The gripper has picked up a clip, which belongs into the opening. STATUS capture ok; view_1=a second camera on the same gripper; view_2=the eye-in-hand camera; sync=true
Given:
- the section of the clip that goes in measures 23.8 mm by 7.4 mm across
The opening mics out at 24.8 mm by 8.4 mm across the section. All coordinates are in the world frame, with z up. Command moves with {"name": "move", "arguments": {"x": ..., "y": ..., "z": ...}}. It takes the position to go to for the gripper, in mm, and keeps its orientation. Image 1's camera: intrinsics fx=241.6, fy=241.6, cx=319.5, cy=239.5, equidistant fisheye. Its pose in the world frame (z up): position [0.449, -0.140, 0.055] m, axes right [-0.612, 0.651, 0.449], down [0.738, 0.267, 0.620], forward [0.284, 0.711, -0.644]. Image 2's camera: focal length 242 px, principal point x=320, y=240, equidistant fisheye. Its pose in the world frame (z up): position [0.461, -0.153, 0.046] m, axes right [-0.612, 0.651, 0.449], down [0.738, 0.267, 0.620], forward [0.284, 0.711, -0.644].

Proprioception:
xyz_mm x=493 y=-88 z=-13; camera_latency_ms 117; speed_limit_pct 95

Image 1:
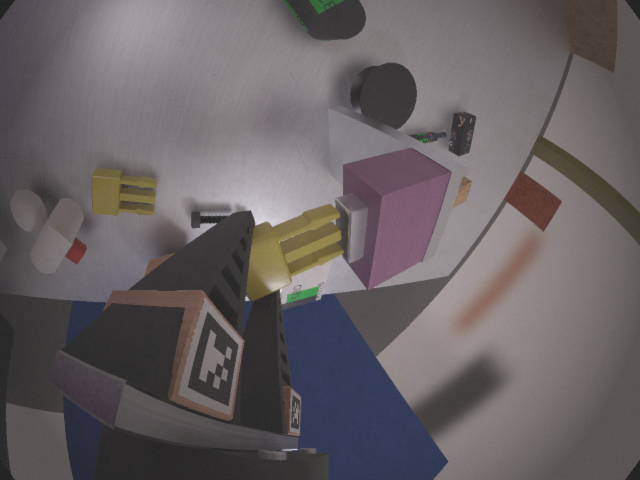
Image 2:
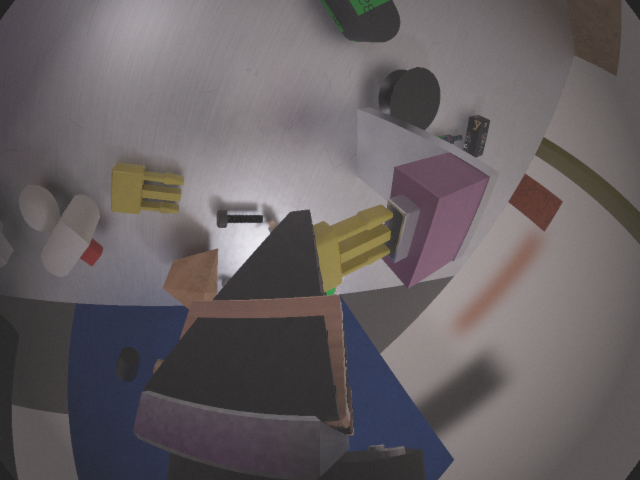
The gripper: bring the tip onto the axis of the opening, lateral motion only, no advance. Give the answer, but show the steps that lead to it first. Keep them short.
Now at x=493 y=-88 z=-13
Move by x=0 y=0 z=3
x: 493 + 0 = 493
y: -88 + 0 = -88
z: -13 + 3 = -10
=> {"name": "move", "arguments": {"x": 493, "y": -88, "z": -10}}
